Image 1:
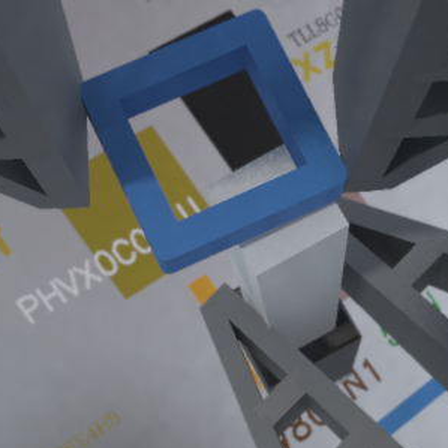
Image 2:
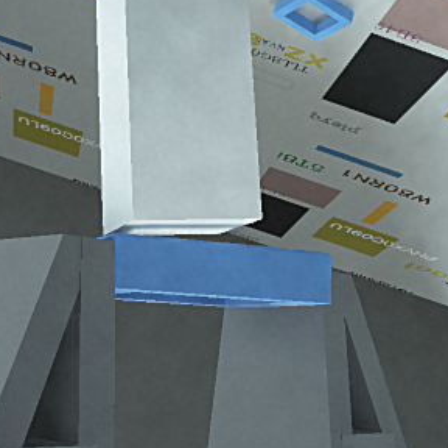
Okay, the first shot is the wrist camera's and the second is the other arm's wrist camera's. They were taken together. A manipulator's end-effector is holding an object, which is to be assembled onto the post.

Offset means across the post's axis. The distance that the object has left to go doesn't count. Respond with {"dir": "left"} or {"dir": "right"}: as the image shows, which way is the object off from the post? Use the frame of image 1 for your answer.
{"dir": "left"}
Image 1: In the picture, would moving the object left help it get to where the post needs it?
No
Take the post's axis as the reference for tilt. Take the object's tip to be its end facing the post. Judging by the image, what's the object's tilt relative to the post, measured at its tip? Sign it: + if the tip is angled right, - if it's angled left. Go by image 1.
-5°
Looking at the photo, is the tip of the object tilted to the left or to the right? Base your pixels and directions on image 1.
To the left.
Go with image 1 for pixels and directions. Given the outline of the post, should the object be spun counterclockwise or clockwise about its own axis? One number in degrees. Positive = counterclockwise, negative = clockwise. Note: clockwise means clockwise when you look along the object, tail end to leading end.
3
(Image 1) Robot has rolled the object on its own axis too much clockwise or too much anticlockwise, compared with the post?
clockwise
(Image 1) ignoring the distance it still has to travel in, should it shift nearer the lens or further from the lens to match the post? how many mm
nearer the lens, 7 mm
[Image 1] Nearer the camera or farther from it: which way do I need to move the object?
Nearer the camera.
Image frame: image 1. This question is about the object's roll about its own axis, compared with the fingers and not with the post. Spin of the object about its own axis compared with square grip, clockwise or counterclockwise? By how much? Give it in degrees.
Counterclockwise, 22 degrees
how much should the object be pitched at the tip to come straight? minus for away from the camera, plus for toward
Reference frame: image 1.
-3°
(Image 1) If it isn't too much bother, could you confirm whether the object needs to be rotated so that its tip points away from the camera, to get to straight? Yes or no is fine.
Yes
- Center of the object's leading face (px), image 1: [213, 151]
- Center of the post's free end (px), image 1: [277, 205]
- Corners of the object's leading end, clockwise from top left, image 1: [82, 107], [260, 31], [346, 196], [164, 278]
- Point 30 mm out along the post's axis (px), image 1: [261, 70]
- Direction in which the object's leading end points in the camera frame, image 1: [-0.02, 0.17, 0.99]
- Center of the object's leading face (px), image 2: [187, 251]
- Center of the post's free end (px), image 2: [179, 227]
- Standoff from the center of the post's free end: 1 mm
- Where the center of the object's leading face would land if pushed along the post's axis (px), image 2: [186, 237]
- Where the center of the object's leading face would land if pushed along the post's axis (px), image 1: [215, 156]
